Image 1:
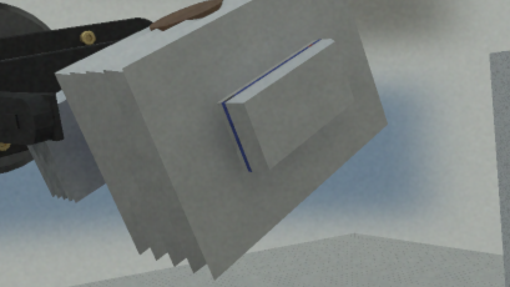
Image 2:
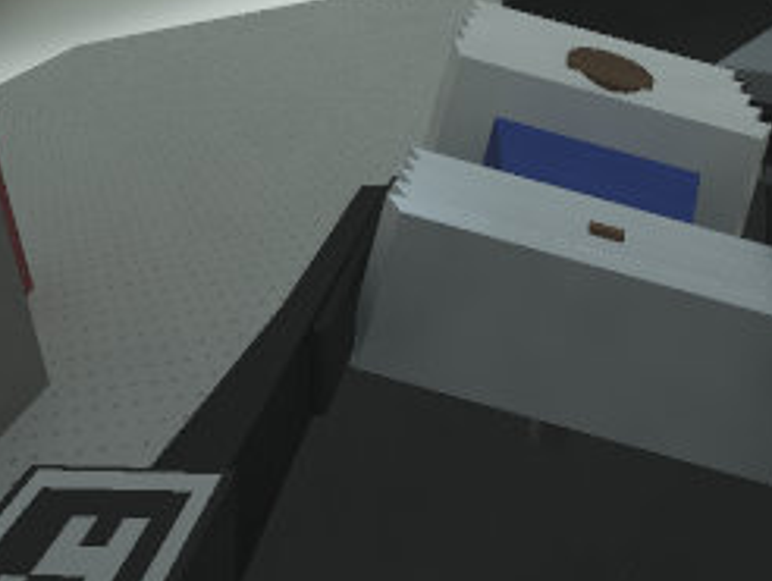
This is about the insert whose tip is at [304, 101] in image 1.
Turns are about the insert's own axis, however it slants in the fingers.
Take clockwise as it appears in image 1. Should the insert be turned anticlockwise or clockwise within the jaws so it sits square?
clockwise
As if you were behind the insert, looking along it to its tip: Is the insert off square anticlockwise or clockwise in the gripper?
clockwise
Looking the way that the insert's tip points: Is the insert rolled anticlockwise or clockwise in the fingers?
clockwise
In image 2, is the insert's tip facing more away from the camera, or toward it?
away
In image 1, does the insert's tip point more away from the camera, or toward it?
toward
